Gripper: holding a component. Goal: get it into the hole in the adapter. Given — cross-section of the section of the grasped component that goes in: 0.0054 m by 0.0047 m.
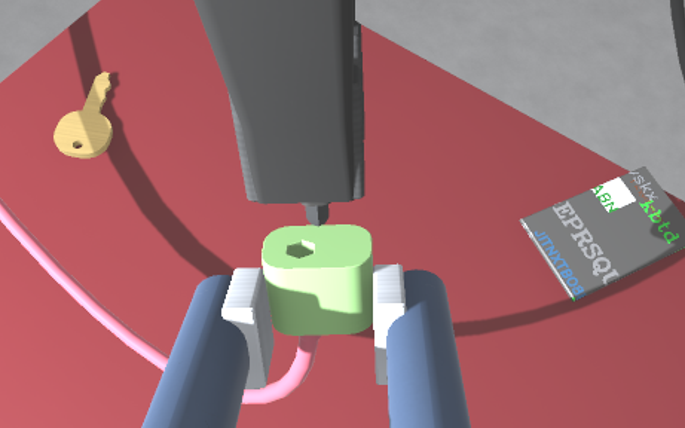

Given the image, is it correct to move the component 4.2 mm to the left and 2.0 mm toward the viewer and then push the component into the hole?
Not yet. Turn the component 7.0° clockwise, as seen from its tail end. Then make that move, and push it straight in.
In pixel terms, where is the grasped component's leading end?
(318, 222)
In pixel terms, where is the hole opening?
(300, 248)
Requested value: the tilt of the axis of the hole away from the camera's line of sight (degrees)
54.9
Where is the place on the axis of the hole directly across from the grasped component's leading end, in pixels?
(298, 229)
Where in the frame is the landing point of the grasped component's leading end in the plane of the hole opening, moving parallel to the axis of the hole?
(320, 241)
